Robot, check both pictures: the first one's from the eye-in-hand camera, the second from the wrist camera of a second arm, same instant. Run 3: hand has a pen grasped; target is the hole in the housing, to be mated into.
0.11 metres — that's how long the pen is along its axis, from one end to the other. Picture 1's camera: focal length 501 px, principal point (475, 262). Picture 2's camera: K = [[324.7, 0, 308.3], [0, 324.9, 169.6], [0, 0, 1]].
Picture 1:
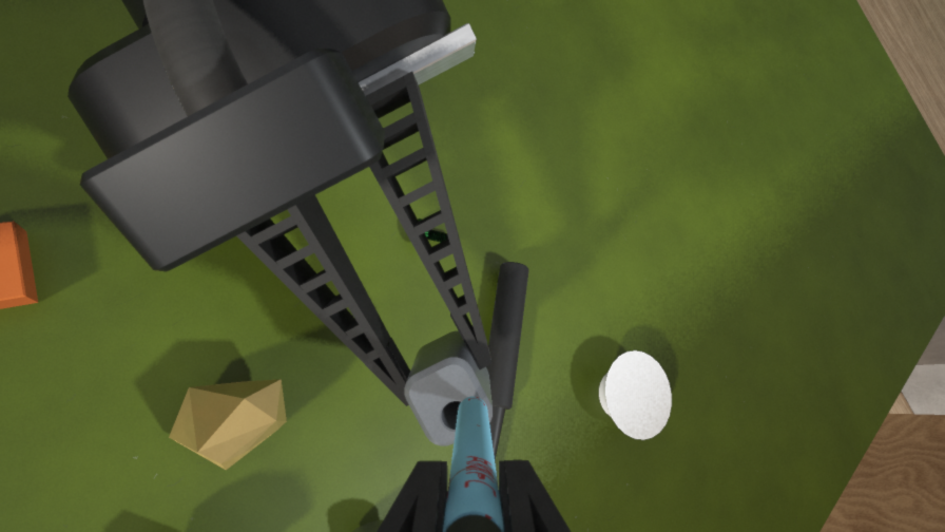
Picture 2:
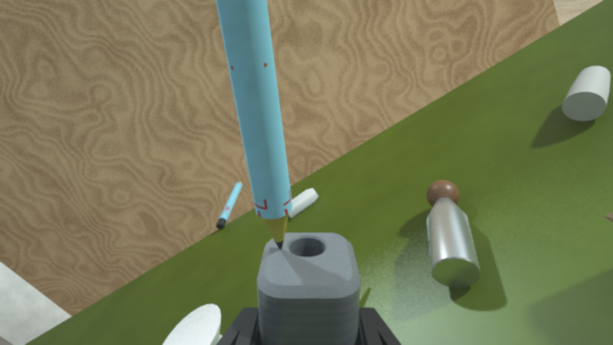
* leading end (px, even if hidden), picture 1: (472, 402)
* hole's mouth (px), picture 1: (456, 416)
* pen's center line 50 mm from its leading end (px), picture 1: (473, 445)
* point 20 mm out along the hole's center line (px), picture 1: (454, 443)
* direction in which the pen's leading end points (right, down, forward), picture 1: [-0.01, 0.07, 1.00]
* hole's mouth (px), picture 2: (307, 245)
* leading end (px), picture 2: (280, 248)
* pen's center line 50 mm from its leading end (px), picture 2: (250, 56)
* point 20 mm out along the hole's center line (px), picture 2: (307, 177)
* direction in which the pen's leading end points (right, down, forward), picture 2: [0.08, 0.88, 0.46]
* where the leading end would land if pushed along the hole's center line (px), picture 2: (280, 248)
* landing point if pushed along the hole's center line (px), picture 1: (472, 402)
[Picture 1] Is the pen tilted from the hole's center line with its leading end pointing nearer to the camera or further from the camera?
further
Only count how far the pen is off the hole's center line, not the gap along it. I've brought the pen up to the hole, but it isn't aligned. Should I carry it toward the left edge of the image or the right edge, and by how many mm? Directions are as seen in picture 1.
The left edge, 5.5 mm
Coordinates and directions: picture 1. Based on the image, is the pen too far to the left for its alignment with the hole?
No
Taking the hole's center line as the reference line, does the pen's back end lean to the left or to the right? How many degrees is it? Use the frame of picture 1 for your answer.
0 degrees
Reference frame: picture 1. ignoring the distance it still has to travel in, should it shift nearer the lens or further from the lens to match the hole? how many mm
further from the lens, 5.1 mm
